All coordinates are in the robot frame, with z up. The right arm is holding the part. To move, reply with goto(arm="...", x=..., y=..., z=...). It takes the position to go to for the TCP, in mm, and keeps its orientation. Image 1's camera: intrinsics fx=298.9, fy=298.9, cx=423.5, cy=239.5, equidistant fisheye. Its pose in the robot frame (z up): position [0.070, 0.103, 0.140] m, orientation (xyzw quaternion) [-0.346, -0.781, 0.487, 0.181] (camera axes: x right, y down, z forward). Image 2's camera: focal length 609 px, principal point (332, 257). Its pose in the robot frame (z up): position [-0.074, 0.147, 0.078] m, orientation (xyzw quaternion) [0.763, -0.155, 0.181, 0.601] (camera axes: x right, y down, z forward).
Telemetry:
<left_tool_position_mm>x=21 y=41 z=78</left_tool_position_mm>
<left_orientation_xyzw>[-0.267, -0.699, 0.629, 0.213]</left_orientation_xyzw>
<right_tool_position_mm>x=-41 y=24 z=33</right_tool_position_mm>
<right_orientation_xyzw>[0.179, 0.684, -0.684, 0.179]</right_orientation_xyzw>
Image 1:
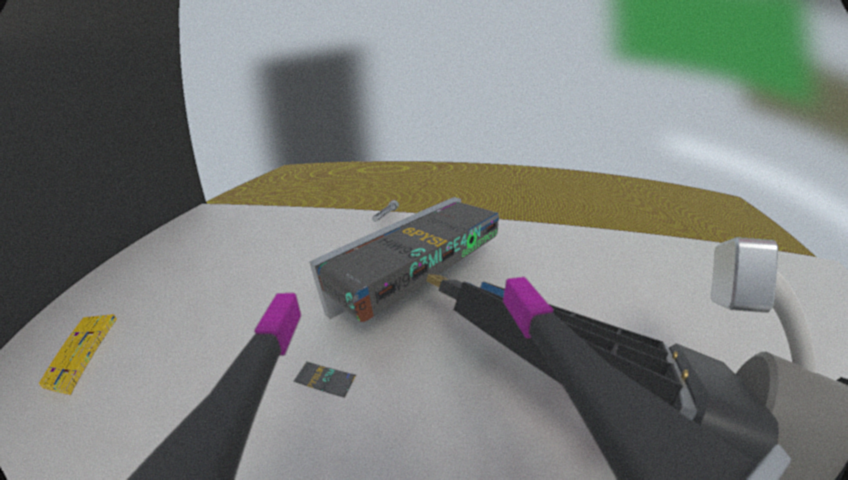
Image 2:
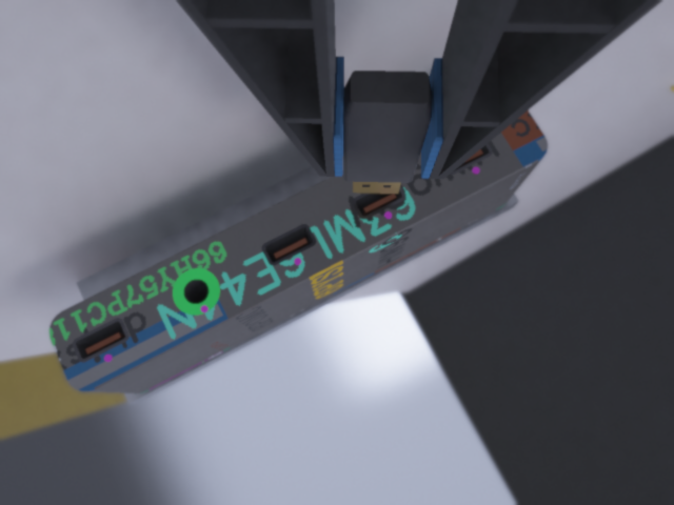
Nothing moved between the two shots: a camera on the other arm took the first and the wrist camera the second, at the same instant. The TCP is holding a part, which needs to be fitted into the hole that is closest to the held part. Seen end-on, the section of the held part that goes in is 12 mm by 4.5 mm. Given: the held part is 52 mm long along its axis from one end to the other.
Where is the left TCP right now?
x=21 y=41 z=78
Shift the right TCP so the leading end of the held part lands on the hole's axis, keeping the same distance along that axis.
goto(arm="right", x=-40, y=24, z=34)
